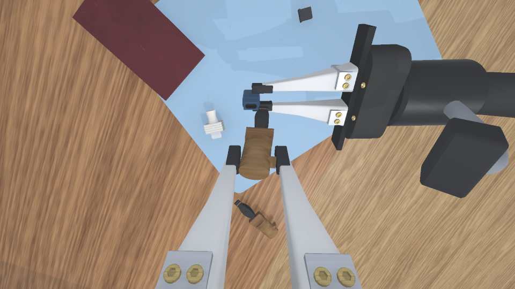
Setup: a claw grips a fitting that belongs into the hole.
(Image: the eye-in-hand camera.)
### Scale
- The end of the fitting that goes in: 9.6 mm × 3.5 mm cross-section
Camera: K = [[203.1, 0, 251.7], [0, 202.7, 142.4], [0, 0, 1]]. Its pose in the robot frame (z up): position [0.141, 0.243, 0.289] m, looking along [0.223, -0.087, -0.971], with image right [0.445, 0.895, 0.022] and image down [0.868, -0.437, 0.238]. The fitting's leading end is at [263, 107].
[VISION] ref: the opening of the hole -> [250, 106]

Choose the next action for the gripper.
Swing the fitting's back end 6° to the right and 5° nearer to the camera, pivoting on its tip. Move the fitting 12.4 mm to the left and 1.0 mm nearer to the camera. Then slide it straight in.
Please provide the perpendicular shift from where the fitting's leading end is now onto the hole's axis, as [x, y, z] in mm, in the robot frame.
[-6.3, -10.7, -0.2]
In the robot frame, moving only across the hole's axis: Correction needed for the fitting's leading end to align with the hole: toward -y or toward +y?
-y
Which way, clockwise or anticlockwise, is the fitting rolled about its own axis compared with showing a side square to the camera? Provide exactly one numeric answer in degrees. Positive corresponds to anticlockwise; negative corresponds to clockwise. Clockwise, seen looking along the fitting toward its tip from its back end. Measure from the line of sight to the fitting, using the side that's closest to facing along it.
6
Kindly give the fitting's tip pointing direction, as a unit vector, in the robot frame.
[-0.34, 0.33, -0.88]
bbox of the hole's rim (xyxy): [245, 104, 256, 108]
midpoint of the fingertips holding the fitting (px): [257, 150]
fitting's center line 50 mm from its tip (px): [258, 140]
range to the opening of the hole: 19.9 cm
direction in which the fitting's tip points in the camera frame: [0.12, -0.65, 0.75]
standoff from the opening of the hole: 0.7 mm
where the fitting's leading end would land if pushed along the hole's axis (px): [263, 107]
